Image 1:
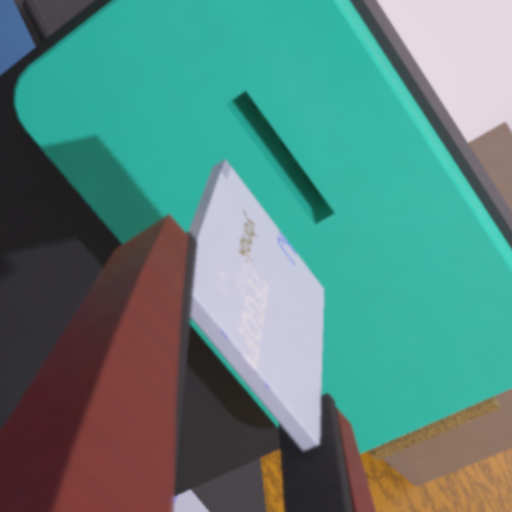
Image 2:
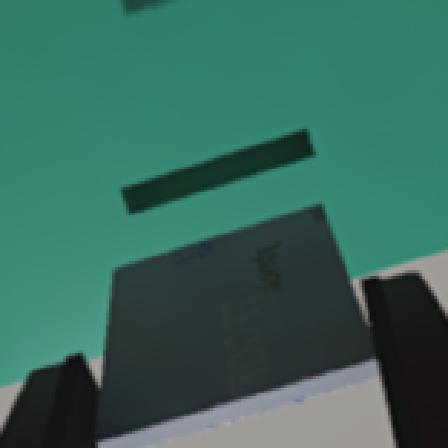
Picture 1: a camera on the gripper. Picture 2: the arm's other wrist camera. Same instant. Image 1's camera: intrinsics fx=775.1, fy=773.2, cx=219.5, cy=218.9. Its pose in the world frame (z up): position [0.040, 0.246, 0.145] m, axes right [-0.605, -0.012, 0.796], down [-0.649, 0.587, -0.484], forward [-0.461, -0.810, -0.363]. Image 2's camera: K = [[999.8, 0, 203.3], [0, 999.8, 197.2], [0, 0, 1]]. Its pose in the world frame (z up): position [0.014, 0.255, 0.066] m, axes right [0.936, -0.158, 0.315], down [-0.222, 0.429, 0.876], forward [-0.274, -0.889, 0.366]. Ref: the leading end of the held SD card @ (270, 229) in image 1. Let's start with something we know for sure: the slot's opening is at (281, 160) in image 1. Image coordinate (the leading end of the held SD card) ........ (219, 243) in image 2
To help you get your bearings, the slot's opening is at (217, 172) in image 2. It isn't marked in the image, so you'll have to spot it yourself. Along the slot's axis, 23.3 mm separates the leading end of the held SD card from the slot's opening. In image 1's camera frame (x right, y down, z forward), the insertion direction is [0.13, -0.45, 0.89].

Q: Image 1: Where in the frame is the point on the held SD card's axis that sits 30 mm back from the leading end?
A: (248, 358)
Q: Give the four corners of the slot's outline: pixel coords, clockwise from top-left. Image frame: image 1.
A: (225, 104), (246, 90), (335, 213), (315, 224)
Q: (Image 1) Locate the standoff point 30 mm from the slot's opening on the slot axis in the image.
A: (267, 246)
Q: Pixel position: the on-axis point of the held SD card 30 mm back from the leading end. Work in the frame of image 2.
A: (237, 396)
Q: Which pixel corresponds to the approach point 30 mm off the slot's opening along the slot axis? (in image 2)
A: (229, 274)
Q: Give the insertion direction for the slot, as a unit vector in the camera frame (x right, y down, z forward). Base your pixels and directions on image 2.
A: [-0.03, -0.38, 0.93]
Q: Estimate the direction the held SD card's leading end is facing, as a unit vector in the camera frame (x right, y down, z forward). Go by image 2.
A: [-0.03, -0.38, 0.93]
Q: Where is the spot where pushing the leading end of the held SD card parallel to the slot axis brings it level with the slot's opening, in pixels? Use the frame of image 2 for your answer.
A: (211, 169)
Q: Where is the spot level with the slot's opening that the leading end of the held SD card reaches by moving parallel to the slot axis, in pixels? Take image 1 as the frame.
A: (280, 165)
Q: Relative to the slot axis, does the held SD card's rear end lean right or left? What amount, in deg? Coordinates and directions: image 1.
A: left, 0.2°
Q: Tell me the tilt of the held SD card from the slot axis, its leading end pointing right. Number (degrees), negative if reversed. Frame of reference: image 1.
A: 0.2
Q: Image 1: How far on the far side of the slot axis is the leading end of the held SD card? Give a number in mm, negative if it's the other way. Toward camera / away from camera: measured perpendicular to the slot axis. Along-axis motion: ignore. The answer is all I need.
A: 1
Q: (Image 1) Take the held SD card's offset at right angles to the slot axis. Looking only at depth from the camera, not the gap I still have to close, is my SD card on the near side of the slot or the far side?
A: It's on the far side.
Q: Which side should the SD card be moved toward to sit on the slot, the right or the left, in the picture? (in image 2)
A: right
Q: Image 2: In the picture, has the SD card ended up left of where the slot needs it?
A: Yes
